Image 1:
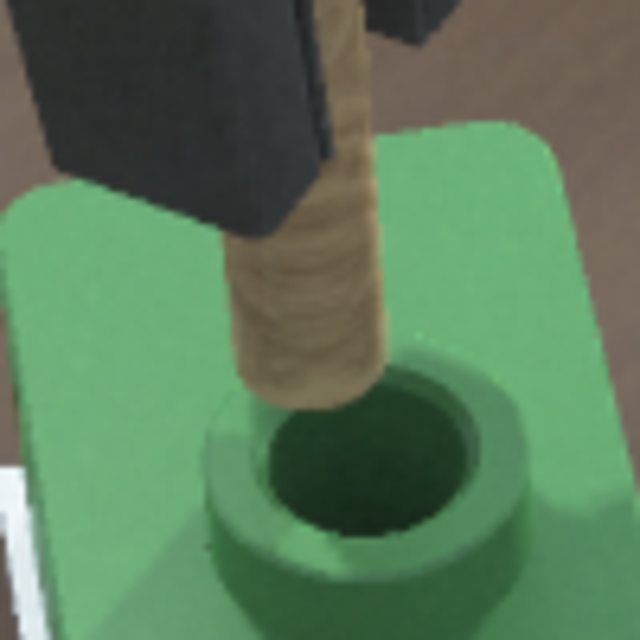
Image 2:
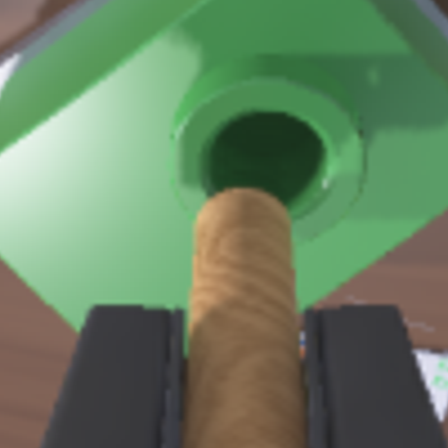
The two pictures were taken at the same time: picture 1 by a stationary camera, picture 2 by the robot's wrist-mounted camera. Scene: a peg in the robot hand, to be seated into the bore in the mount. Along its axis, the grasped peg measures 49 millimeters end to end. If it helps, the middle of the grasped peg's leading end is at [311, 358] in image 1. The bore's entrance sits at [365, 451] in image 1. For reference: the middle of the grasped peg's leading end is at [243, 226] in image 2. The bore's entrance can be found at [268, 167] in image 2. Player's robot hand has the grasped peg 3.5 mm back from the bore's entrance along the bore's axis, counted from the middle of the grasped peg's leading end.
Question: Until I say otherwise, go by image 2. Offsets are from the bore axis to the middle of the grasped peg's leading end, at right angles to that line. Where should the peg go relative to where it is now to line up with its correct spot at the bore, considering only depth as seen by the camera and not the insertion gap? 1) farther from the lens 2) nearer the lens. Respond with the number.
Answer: 2
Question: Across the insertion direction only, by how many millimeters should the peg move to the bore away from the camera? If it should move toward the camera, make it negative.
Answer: -5.5 mm
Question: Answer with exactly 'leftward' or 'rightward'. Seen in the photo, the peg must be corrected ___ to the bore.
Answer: rightward
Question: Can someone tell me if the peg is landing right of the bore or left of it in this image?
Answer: It's landing left of it.
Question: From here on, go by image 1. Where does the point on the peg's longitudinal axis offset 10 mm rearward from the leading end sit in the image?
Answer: [302, 254]
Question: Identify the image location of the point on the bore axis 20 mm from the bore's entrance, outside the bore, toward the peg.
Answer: [351, 245]
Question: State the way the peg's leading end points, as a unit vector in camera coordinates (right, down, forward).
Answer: [0.07, 0.68, 0.73]
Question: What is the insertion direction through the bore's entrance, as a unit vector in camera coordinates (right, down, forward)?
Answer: [0.07, 0.67, 0.74]
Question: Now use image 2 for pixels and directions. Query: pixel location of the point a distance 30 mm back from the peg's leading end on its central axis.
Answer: [244, 384]
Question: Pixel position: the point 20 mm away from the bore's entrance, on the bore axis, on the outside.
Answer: [273, 256]
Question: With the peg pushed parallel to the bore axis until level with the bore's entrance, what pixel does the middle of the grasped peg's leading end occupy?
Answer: [243, 211]
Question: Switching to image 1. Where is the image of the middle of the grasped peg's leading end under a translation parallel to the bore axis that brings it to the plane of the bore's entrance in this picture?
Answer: [313, 392]
